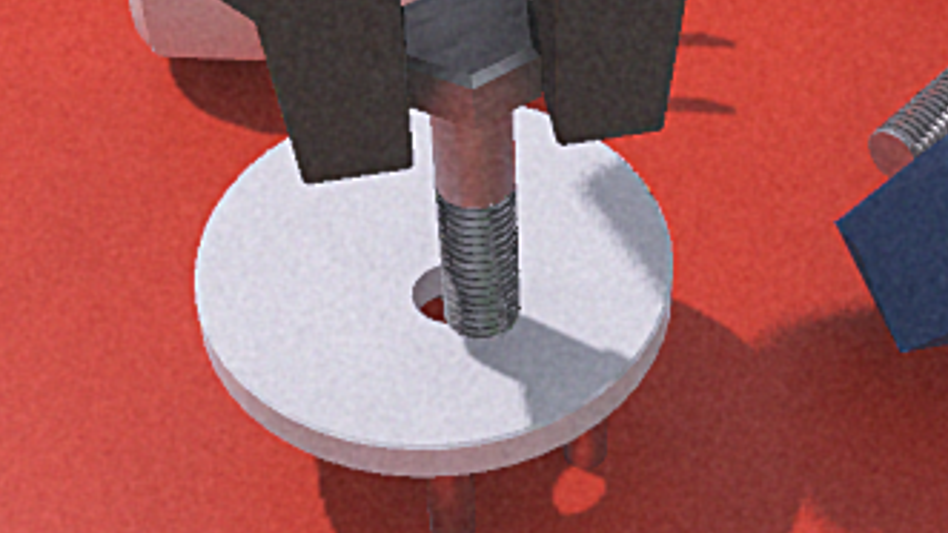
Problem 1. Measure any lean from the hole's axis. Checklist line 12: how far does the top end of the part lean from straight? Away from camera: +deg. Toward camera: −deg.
-2°
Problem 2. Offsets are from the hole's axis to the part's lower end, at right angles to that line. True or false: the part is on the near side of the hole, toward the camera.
True
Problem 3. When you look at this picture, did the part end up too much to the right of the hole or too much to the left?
right
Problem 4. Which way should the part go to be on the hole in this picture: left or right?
left
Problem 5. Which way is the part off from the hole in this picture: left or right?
right
